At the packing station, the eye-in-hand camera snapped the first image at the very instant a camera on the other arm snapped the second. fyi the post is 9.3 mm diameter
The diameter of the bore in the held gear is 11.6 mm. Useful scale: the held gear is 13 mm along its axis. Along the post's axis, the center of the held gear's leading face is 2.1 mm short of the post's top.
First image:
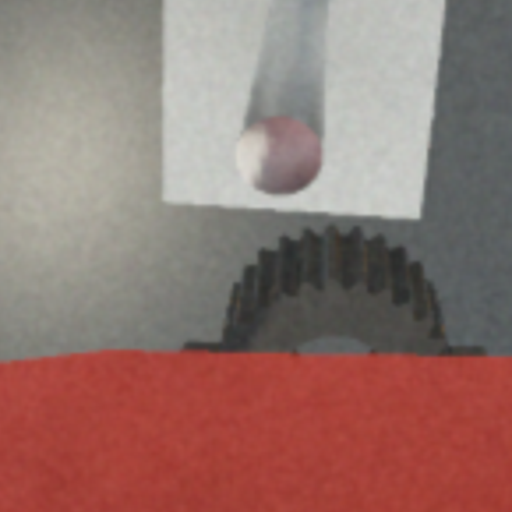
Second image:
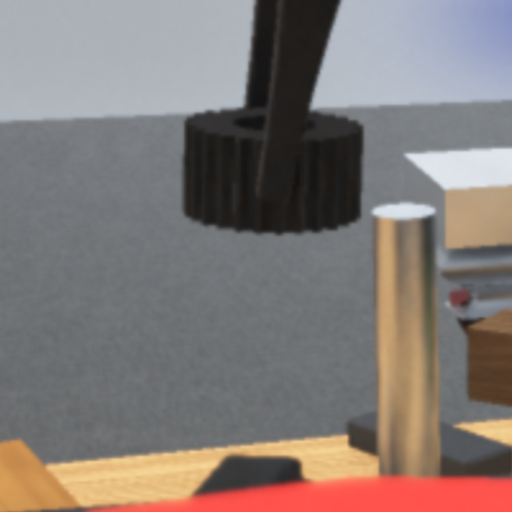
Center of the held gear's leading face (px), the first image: x=333, y=321
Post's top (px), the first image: x=279, y=157
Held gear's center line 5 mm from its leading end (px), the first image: x=333, y=344
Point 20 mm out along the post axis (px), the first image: x=268, y=248
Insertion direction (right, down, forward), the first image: [0.02, -0.48, 0.88]
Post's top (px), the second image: x=403, y=211
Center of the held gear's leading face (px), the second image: x=272, y=213
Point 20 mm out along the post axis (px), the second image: x=400, y=76
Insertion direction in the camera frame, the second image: [-0.02, 0.97, 0.25]
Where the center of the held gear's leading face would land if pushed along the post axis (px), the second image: x=273, y=228
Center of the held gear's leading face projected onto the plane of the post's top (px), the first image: x=333, y=311
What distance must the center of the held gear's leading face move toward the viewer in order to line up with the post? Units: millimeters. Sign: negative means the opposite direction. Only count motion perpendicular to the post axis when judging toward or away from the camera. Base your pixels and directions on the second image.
-8
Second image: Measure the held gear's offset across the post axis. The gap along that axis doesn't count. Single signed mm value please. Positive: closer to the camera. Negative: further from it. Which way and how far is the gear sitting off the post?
8
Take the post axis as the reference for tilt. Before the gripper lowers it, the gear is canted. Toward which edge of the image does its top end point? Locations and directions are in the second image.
Right
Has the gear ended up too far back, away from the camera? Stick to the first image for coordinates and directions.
Yes
